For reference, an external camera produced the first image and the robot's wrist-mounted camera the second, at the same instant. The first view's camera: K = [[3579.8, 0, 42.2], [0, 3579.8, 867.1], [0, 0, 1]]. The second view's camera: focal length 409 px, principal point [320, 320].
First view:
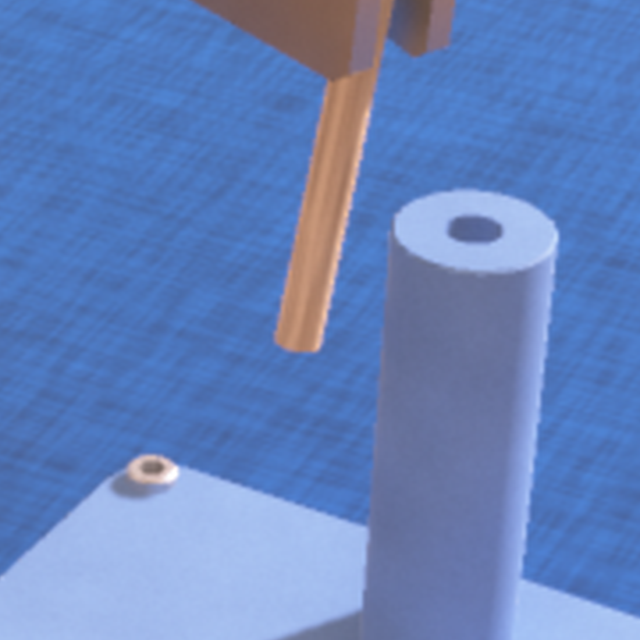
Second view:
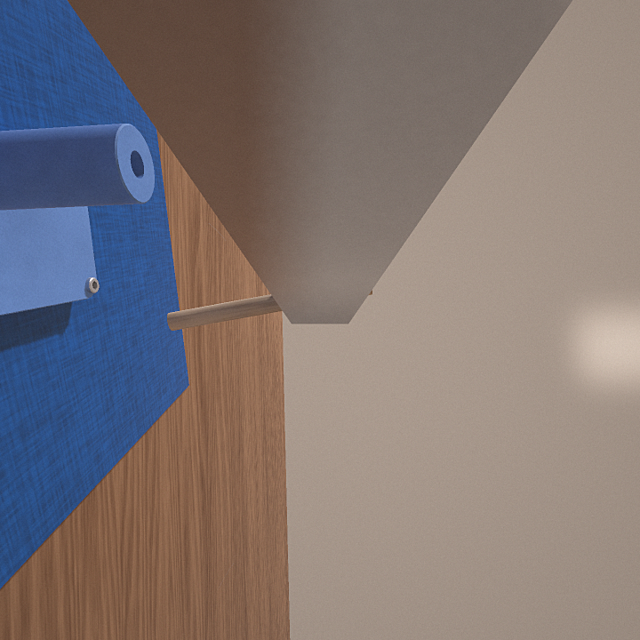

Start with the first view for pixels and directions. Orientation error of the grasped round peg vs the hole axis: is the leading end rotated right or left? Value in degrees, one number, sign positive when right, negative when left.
-8
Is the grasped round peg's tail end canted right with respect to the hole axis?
Yes
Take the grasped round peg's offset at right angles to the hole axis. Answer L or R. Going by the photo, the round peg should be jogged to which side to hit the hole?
R
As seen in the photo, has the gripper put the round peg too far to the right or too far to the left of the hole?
It has put it too far to the left.
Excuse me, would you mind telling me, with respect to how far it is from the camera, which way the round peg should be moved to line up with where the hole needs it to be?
Farther from the camera
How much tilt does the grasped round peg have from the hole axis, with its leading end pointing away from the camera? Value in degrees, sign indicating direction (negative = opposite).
-5
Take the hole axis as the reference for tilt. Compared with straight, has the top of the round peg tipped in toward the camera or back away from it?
It has tipped 5 degrees back away from the camera.
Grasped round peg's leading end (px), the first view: [297, 342]
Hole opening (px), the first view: [474, 229]
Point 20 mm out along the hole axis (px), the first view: [488, 71]
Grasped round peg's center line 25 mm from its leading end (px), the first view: [342, 124]
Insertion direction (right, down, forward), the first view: [0.00, 0.77, 0.63]
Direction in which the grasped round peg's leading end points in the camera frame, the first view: [-0.15, 0.81, 0.56]
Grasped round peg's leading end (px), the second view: [170, 321]
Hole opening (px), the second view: [137, 164]
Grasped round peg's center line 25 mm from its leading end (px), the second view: [262, 305]
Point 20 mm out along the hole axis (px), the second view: [213, 160]
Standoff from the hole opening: 5 mm
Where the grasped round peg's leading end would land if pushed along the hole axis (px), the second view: [151, 322]
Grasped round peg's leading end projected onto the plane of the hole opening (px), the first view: [295, 385]
